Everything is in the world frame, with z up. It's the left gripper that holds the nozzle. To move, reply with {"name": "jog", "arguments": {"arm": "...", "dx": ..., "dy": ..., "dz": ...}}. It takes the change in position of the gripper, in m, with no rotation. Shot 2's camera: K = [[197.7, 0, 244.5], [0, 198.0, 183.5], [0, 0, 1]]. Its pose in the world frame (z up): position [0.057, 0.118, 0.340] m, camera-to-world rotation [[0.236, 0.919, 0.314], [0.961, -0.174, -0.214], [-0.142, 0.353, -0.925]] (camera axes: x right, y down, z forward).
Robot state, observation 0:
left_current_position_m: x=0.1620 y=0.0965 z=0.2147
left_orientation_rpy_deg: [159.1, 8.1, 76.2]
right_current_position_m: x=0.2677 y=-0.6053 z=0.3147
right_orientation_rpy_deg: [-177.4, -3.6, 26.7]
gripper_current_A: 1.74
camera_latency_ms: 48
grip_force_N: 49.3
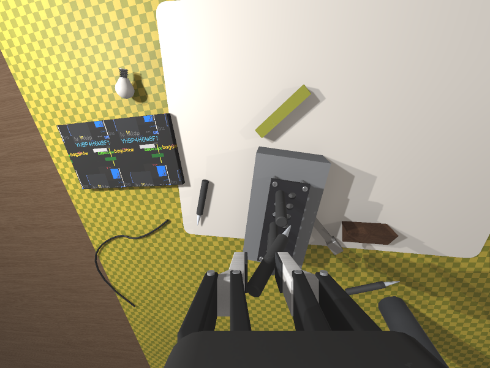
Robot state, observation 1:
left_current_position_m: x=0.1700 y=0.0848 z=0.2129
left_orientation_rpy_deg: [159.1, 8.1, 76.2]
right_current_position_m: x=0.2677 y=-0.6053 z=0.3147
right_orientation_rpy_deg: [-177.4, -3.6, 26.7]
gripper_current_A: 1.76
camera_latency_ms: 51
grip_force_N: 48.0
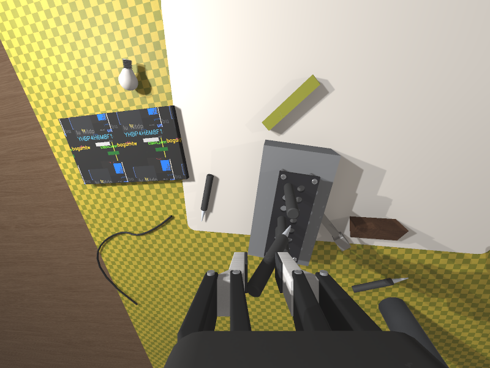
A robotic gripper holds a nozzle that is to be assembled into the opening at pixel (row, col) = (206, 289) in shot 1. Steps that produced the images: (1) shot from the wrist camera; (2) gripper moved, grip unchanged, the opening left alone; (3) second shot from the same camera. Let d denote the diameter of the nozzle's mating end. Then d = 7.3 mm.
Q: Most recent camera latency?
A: 51 ms
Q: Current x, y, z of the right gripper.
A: x=0.2677 y=-0.6053 z=0.3147
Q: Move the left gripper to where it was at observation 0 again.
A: {"name": "jog", "arguments": {"arm": "left", "dx": -0.0080, "dy": 0.0117, "dz": 0.0018}}
